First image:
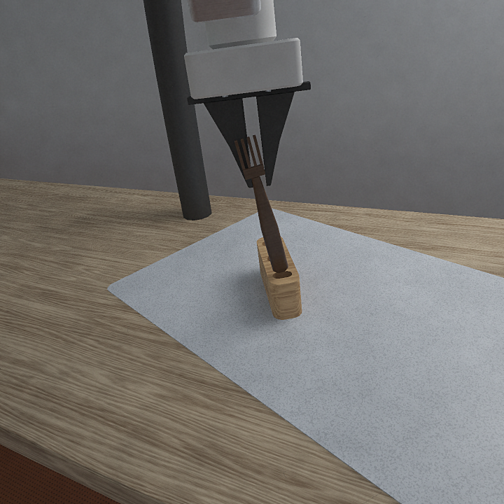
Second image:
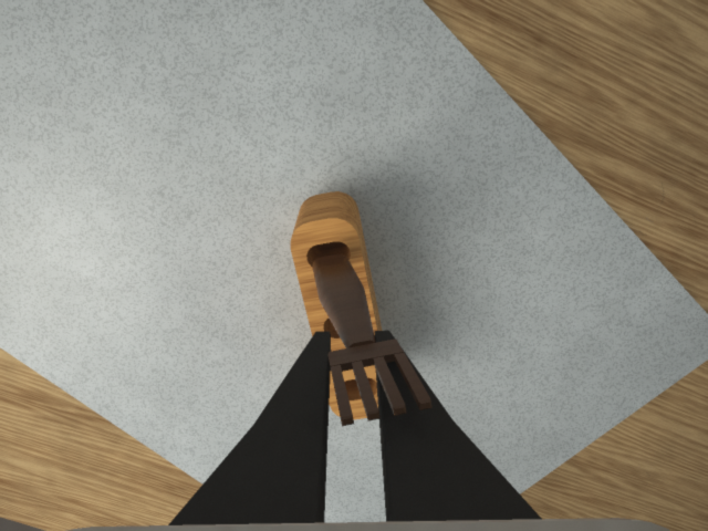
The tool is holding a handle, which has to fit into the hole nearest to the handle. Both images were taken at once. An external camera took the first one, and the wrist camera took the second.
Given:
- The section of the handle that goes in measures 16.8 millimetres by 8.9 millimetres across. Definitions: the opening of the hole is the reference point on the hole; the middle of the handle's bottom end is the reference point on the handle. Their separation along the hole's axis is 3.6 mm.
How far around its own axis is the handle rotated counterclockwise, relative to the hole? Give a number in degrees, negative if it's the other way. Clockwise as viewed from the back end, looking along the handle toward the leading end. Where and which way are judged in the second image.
-2

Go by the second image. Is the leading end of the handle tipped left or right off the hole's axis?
Left

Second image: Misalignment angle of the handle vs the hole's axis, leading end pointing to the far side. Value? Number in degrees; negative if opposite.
12

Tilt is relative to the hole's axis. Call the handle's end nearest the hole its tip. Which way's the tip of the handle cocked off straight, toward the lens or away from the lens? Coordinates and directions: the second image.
Away

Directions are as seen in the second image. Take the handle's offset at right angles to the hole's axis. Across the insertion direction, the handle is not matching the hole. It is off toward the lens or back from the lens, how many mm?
Back from the lens, 2 mm.

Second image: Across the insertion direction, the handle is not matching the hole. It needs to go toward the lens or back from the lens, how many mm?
Toward the lens, 2 mm.

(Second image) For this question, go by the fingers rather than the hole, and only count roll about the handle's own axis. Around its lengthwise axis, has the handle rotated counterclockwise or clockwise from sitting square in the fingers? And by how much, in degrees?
Counterclockwise, 8 deg
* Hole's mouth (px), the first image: (282, 274)
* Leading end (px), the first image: (281, 270)
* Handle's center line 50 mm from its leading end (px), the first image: (271, 234)
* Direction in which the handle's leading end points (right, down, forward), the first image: [0.24, 0.75, 0.62]
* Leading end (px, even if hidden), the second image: (330, 263)
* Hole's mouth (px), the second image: (328, 255)
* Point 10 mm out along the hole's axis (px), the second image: (327, 264)
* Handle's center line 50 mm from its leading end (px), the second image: (339, 289)
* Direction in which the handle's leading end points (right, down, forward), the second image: [-0.11, -0.20, 0.97]
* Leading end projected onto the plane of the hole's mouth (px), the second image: (330, 260)
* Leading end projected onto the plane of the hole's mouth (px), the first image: (281, 273)
